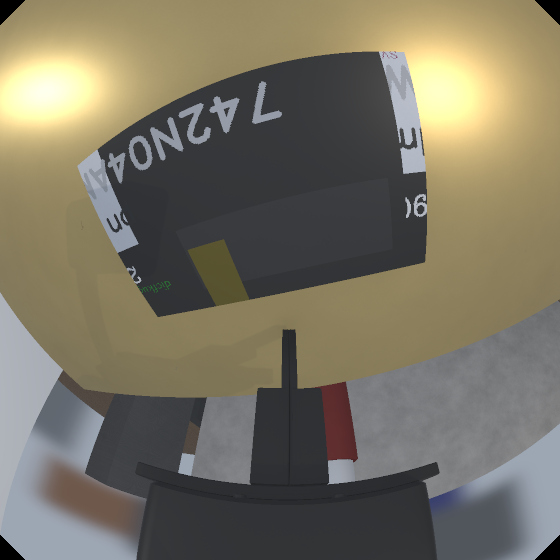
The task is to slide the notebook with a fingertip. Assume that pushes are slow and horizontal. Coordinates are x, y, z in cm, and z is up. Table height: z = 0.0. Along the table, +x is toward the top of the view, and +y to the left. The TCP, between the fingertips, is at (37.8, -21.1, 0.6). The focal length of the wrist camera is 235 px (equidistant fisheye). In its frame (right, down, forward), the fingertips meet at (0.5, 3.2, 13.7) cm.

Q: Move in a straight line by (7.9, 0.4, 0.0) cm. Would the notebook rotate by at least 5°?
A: Yes

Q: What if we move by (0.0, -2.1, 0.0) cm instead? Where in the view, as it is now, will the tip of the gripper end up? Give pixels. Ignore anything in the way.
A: (324, 333)
